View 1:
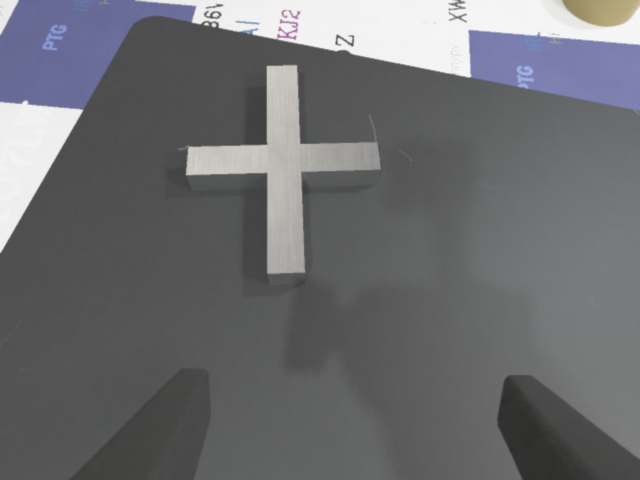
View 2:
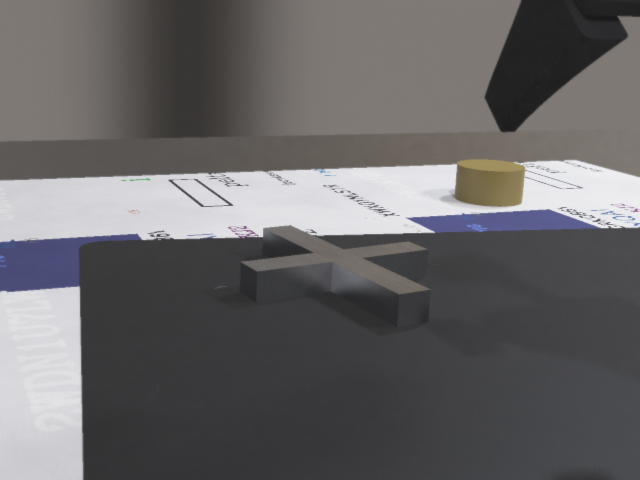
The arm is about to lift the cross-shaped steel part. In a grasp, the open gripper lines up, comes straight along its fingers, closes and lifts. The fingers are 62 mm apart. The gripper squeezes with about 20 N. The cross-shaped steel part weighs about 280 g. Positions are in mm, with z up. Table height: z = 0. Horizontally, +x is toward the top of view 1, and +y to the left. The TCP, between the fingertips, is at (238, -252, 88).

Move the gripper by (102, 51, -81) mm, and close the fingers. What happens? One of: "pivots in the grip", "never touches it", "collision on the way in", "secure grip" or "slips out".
collision on the way in

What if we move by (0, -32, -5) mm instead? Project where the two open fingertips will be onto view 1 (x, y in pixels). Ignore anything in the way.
(358, 398) and (633, 403)

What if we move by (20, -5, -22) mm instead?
(250, 331) and (478, 336)
